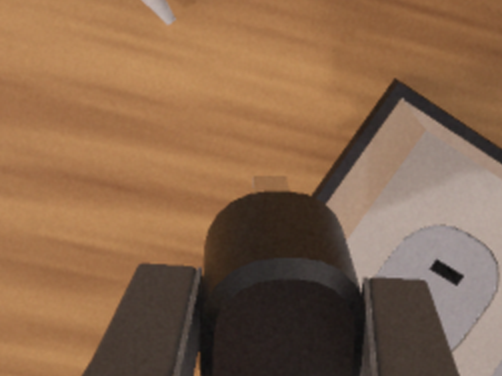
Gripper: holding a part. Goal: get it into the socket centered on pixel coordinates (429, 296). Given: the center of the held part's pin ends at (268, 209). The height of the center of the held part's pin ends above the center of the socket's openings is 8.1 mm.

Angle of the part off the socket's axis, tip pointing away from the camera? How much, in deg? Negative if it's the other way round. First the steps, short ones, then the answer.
Tip at (268, 209)
30 mm back along its center line: (278, 302)
If it were straight, that would be at (280, 295)
The difference has a component of 6.5 px away from the camera
At about 5.9 px/mm, that's 6.5 / 5.9 = 1.1 mm
Its back end leans asin(1.1 / 30) = 2° that way, so its tip points towards the camera
Answer: -2

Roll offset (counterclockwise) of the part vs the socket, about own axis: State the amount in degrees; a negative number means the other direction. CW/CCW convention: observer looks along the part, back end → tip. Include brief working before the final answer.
Across its tip, its midline runs from (251, 209) to (284, 209)
Matched to the socket, that would run from (254, 201) to (281, 217)
So it's rolled about 32° counterclockwise
Answer: 32

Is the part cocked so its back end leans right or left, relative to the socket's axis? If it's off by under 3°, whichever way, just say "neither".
neither

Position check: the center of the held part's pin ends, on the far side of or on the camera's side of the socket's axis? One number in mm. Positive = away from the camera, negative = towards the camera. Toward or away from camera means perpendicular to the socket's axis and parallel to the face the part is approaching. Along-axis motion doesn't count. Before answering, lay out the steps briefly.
Tip at (268, 209), socket at (429, 296)
Gap along the axis ≈ 8.1 mm
Pushed straight in, it lands at (265, 192)
Its miss has a component of 153.1 px towards the camera
Scale that way ≈ 4.4 px/mm
Offset = 153.1 / 4.4 = 34.8 mm
Answer: -34.8

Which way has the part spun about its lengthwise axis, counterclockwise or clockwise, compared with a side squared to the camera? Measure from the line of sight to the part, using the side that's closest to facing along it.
Clockwise
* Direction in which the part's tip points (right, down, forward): [-0.10, -0.22, 0.97]
